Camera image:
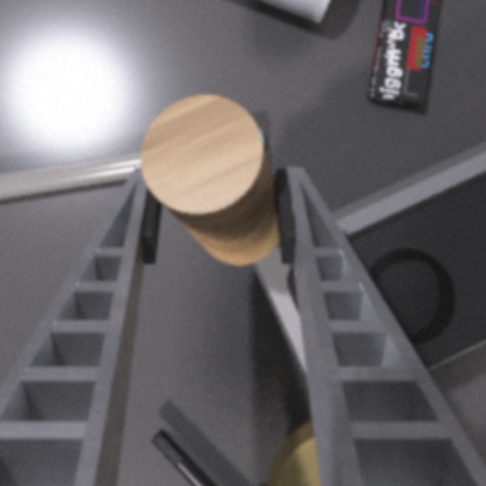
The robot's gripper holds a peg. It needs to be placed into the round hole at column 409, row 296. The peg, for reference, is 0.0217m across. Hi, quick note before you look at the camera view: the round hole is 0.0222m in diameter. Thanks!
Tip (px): [239, 218]
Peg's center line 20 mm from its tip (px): [226, 196]
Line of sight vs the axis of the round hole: 17 deg
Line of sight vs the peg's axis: 16 deg
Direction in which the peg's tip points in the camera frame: [0.17, 0.42, 0.89]

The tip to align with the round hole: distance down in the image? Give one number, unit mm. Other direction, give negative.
+18

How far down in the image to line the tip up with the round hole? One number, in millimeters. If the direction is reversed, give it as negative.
+18

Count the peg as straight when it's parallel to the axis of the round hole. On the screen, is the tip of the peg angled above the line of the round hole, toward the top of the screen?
No

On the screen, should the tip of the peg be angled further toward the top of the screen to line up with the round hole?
Yes

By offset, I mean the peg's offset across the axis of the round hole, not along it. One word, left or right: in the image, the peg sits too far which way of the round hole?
left

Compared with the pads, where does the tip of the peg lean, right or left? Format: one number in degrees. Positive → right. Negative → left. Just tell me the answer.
+10

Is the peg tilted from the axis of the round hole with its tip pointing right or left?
Right

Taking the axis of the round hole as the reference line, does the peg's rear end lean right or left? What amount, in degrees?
10 deg left
